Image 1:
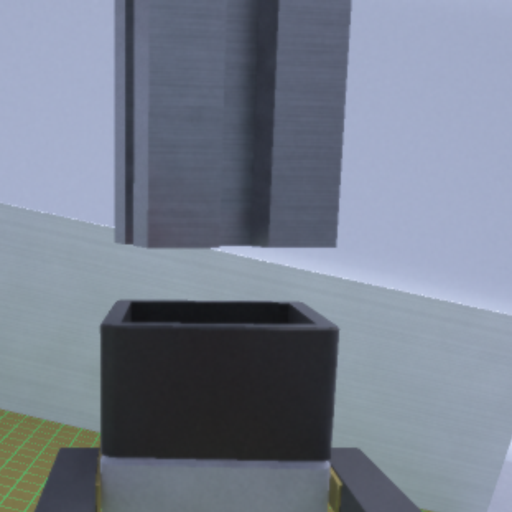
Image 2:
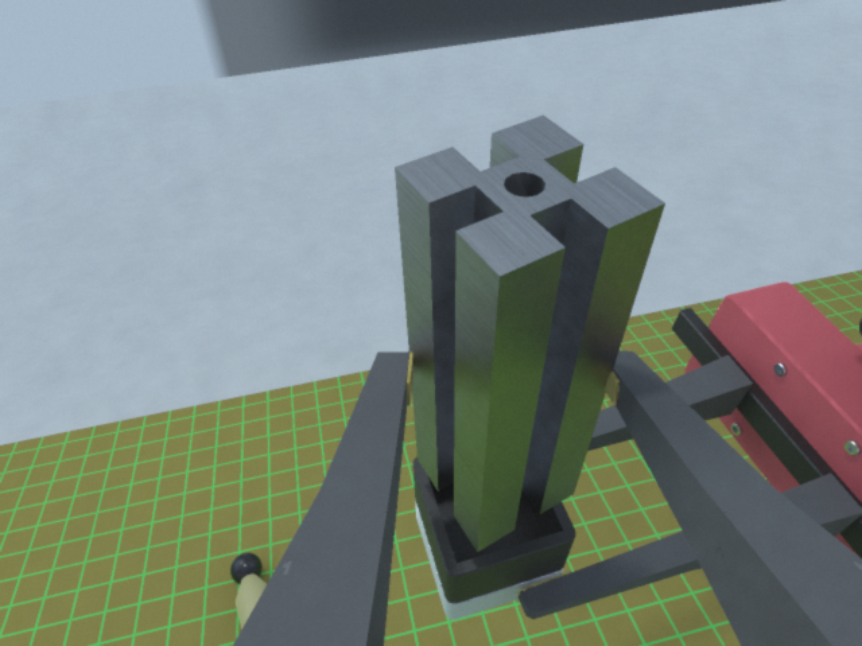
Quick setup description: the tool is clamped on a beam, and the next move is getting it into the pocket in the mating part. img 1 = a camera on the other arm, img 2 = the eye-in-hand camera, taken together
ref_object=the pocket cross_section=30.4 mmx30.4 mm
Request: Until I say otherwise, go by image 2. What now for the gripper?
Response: Roll the beam 13.6 deg clockwise, as seen from its back end. Then guide it straight in.
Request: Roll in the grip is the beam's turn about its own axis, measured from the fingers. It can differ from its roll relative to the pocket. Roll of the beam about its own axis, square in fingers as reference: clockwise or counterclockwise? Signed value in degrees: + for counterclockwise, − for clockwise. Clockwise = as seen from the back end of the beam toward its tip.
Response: +30.7
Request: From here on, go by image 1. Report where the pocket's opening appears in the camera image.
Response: (213, 311)
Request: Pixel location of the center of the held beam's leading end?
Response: (215, 245)
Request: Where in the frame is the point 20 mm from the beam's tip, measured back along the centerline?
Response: (219, 121)
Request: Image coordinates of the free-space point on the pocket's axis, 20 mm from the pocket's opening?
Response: (217, 192)
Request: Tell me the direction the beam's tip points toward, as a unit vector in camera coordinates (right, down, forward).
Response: [0.00, 0.98, 0.22]
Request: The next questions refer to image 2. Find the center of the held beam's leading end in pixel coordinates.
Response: (493, 476)
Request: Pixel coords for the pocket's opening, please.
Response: (490, 495)
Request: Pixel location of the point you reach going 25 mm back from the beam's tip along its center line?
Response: (499, 425)
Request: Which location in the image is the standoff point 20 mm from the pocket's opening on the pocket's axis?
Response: (495, 459)
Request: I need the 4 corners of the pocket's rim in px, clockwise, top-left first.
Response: (423, 464), (520, 437), (563, 530), (456, 563)
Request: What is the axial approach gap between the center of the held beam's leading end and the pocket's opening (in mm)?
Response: 11.3
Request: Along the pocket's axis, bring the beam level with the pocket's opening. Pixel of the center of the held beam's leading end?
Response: (491, 495)
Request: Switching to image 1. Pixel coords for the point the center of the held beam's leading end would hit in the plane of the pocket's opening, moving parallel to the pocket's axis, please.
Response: (213, 311)
